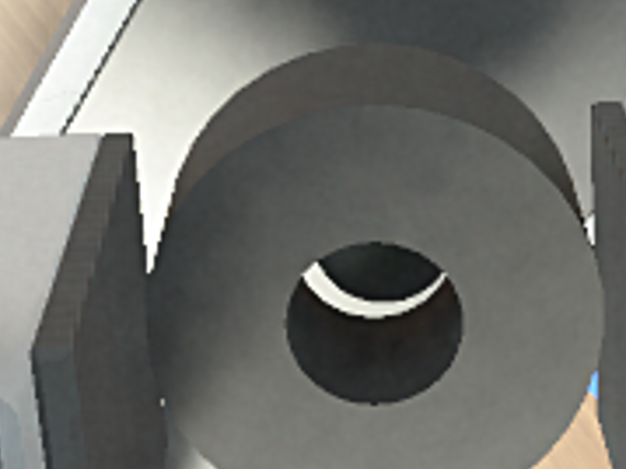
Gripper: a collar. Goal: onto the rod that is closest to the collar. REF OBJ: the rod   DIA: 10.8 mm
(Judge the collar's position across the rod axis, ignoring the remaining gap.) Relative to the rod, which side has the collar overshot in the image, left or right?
Left
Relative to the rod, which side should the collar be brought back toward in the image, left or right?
Right
